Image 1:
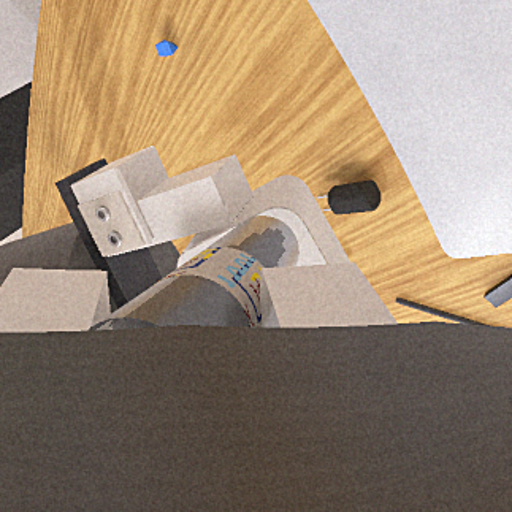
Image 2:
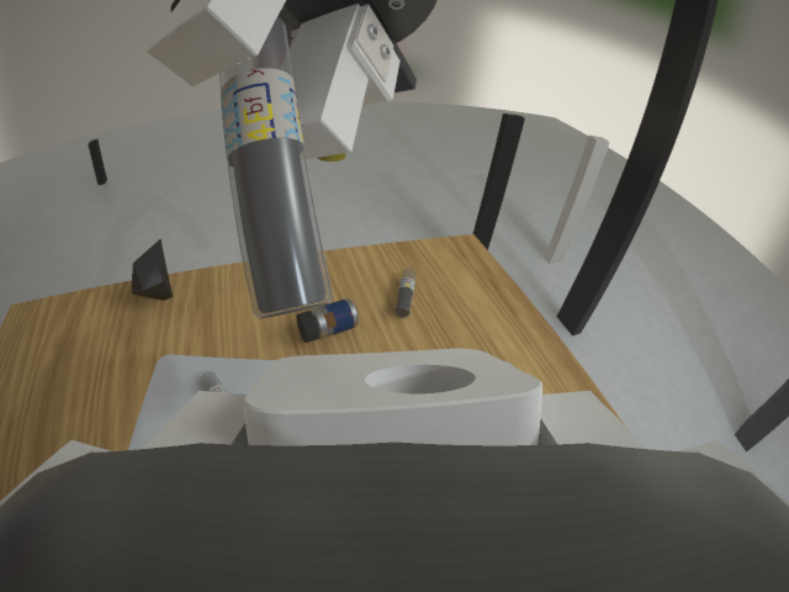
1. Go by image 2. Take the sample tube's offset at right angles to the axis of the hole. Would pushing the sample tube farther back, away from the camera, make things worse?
Yes
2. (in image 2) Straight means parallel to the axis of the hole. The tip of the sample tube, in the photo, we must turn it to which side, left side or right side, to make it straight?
left
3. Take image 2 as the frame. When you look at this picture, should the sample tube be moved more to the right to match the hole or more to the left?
right
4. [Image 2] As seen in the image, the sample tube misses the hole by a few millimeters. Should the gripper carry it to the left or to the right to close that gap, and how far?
To the right, 22.0 mm
